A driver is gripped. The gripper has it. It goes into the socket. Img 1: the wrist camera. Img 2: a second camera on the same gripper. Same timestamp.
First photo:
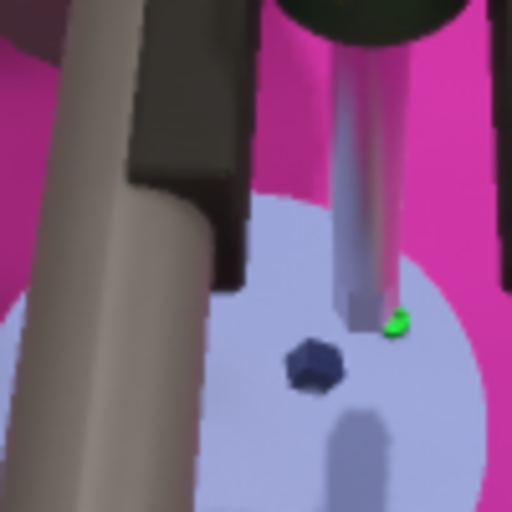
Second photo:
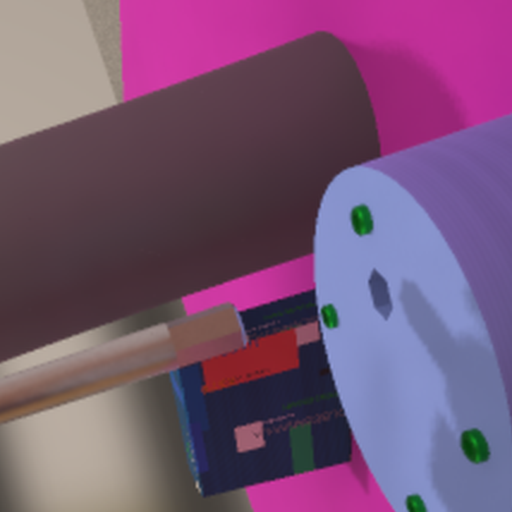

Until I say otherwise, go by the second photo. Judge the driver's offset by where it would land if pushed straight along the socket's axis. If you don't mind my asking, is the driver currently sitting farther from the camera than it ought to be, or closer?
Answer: closer
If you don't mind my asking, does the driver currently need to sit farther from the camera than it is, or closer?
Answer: farther
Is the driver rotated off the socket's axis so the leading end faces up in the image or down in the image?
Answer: Up
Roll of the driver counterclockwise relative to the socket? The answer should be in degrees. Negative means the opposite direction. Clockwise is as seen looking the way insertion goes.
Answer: 17.9
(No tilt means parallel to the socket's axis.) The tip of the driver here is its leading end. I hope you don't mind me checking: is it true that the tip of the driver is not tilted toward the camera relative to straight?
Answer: No
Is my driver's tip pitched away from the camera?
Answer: No.
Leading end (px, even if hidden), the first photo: (365, 308)
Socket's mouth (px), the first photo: (314, 367)
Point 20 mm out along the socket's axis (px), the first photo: (323, 293)
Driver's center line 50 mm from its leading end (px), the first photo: (370, 50)
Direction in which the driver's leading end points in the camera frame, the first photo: [-0.03, 0.64, 0.77]
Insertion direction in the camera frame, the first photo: [-0.09, 0.62, 0.78]
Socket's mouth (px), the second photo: (380, 294)
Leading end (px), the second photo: (239, 323)
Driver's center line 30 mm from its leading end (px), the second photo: (47, 386)
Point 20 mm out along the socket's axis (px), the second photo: (240, 335)
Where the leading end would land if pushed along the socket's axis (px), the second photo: (389, 278)
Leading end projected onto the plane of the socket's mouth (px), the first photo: (353, 383)
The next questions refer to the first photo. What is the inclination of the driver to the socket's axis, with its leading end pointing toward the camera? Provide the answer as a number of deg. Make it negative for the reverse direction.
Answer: 0.8
